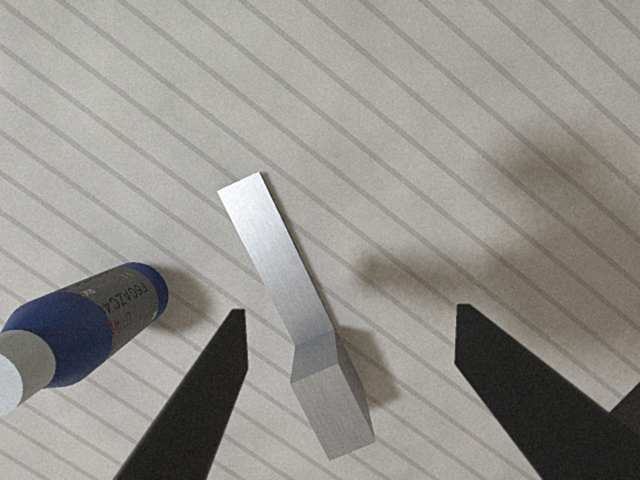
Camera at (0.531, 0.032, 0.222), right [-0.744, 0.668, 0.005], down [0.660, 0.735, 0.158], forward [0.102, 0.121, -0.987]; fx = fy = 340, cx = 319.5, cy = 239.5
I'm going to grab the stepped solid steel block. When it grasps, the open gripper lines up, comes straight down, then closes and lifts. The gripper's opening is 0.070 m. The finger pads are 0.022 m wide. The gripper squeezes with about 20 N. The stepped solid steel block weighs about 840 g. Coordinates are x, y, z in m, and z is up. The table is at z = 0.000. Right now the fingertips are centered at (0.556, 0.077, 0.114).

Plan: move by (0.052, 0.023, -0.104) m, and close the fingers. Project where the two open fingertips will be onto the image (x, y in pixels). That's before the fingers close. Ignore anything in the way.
(247, 343) and (352, 341)

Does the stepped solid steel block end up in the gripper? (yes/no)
yes
